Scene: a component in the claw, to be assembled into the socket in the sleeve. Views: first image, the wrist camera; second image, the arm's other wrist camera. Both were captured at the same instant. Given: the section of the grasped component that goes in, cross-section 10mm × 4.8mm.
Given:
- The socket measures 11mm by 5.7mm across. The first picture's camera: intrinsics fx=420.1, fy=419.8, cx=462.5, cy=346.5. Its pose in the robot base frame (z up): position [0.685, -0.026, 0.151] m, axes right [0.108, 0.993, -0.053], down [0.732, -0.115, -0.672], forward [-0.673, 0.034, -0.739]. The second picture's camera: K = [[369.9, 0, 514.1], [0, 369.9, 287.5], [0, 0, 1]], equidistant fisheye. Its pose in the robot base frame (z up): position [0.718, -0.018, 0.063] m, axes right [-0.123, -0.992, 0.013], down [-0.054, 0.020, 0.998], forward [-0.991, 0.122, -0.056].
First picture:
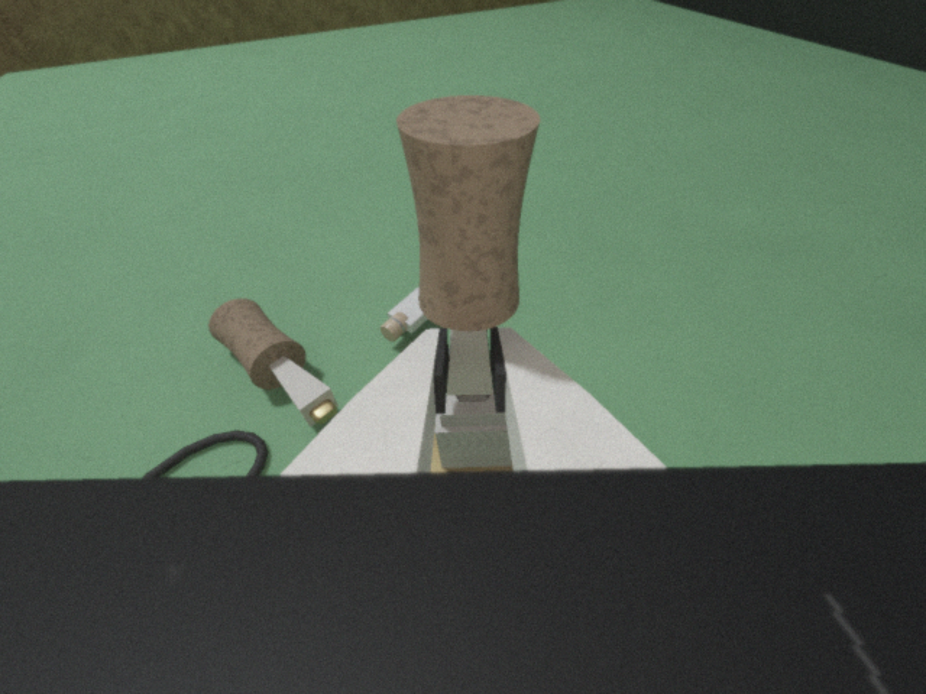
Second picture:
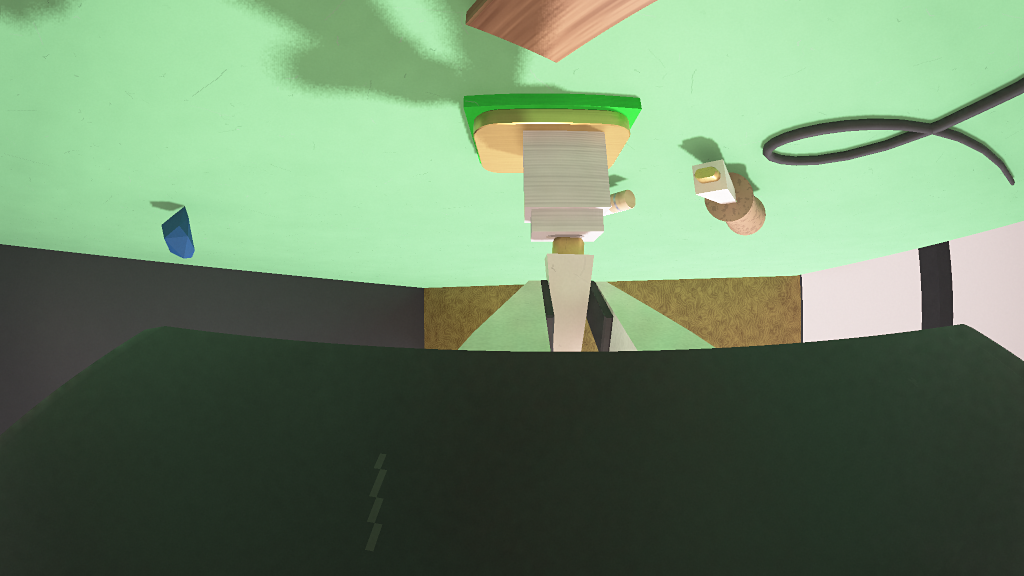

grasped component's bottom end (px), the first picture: [469, 389]
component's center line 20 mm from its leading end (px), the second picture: [567, 302]
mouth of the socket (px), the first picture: [472, 393]
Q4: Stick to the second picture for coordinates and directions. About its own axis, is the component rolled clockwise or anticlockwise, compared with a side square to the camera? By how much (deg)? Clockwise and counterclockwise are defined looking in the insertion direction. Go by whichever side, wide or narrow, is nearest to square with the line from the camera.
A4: 7° clockwise
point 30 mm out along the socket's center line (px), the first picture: [468, 327]
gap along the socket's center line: 0.3 mm
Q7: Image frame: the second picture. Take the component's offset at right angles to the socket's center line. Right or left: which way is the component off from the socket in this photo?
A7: It's off to the right.
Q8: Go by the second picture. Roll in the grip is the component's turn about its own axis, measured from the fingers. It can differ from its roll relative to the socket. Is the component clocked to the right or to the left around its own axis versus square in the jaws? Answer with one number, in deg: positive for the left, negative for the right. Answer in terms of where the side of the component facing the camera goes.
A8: 0
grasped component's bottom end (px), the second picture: [568, 238]
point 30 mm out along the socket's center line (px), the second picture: [567, 334]
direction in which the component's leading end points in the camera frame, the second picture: [0.03, -1.00, 0.05]
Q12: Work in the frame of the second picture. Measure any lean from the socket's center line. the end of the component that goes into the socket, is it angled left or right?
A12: right
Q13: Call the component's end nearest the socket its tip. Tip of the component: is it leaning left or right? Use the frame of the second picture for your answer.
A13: Right.
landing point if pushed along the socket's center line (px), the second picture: [568, 237]
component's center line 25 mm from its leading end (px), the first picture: [469, 335]
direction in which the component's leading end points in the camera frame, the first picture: [0.01, 0.68, 0.73]
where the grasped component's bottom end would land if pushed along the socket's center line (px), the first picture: [469, 390]
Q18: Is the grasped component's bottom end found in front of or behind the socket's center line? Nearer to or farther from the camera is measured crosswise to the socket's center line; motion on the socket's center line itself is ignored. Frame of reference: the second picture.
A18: behind
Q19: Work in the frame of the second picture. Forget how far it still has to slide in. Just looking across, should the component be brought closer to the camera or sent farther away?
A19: closer
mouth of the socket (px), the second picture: [565, 236]
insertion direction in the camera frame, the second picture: [-0.01, -1.00, 0.06]
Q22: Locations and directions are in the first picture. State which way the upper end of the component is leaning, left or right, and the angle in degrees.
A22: Right, 2 degrees
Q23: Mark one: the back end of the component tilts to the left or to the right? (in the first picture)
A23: right
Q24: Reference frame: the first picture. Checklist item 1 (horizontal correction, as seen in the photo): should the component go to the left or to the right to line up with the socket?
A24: Right
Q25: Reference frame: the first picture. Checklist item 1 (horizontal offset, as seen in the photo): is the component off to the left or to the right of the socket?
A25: Left
